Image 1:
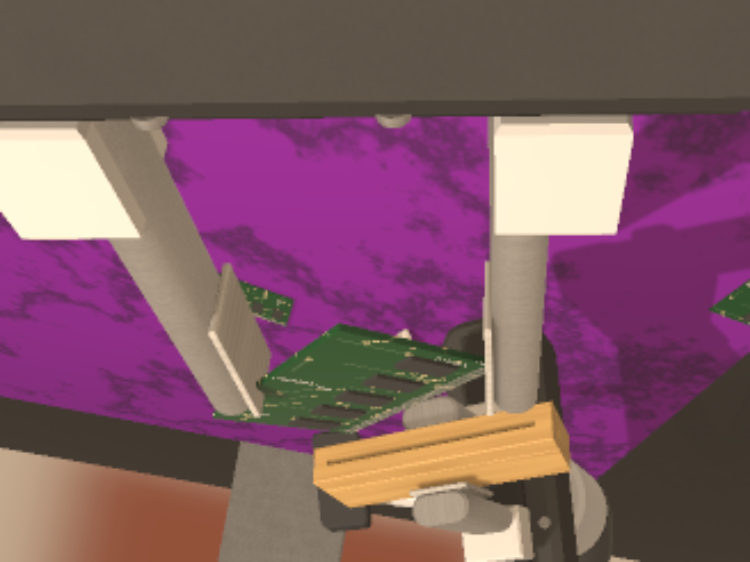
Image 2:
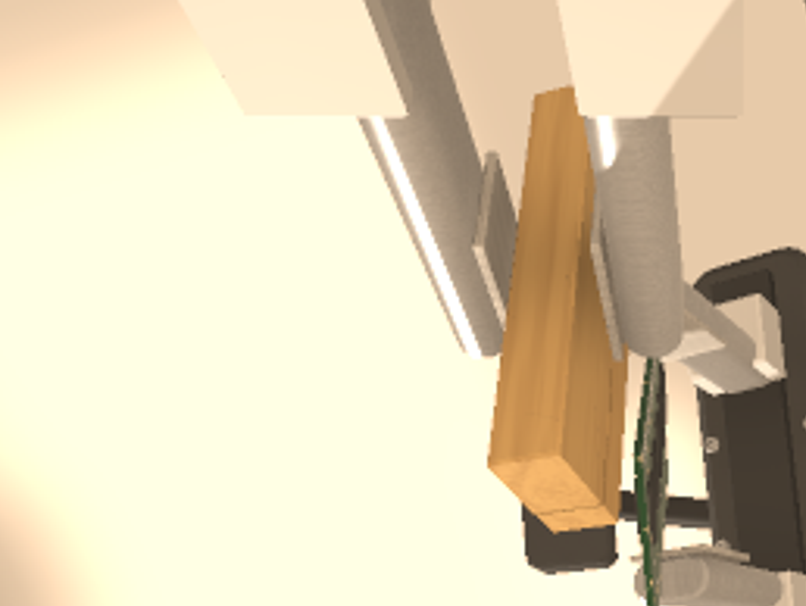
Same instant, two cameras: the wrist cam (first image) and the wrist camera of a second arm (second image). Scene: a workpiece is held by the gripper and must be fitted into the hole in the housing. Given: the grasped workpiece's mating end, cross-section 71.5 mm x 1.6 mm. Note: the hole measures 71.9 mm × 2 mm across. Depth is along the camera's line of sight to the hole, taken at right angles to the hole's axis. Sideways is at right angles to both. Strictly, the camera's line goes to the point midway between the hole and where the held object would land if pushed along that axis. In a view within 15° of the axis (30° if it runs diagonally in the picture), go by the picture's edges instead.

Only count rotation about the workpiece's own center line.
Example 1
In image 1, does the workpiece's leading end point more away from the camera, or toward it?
Away
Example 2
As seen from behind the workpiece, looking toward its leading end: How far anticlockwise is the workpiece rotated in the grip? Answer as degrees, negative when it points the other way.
6
